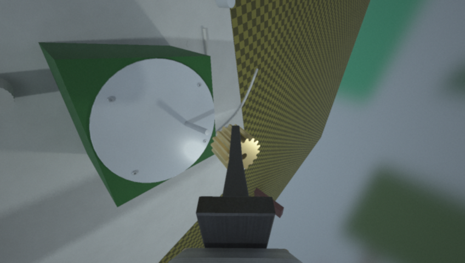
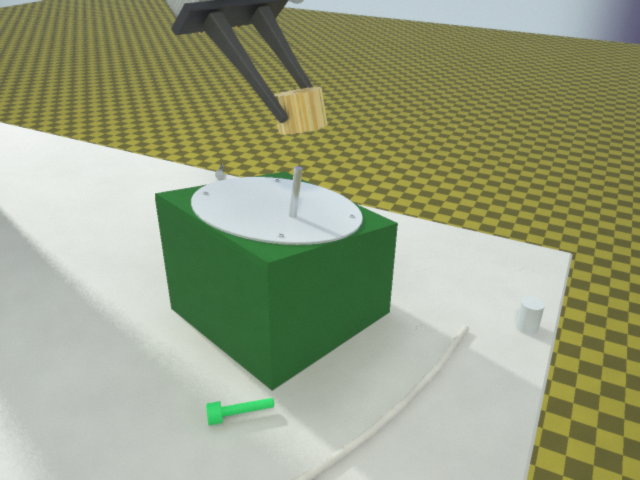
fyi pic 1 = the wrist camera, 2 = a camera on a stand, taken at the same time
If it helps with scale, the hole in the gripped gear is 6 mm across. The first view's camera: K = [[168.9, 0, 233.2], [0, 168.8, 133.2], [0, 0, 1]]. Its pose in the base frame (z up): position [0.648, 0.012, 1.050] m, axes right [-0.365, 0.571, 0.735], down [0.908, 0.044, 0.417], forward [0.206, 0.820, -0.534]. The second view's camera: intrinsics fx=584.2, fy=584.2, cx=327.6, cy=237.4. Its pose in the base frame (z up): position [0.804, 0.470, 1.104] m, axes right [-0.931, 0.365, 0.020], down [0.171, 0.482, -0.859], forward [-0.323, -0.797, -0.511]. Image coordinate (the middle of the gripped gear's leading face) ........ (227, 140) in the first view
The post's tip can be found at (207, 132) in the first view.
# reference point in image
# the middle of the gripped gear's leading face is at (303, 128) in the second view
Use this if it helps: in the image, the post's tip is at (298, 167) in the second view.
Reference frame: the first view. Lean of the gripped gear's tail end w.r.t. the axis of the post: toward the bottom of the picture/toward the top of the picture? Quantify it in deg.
down, 16°

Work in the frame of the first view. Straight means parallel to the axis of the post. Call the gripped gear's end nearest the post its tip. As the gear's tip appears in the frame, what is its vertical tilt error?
Tip tilted up

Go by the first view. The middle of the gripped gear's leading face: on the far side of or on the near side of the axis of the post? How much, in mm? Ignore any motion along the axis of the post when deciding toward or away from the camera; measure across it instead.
0 mm

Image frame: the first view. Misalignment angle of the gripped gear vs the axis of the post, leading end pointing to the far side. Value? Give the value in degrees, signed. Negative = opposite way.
7

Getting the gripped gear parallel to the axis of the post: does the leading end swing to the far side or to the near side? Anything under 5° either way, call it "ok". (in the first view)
near side
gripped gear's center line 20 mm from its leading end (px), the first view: (240, 153)
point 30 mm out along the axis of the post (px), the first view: (230, 141)
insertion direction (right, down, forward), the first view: [-0.74, -0.27, 0.61]
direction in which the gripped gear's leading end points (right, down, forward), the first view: [-0.54, -0.48, 0.69]
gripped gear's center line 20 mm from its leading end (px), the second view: (297, 97)
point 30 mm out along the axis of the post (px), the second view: (303, 123)
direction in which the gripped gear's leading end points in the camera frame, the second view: [0.16, 0.93, 0.34]
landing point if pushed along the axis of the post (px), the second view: (298, 167)
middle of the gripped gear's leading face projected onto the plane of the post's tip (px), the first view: (207, 132)

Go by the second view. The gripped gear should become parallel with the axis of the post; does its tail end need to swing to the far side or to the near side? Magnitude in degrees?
near side, 4°

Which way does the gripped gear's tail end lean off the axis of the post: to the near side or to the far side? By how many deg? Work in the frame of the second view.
far side, 4°
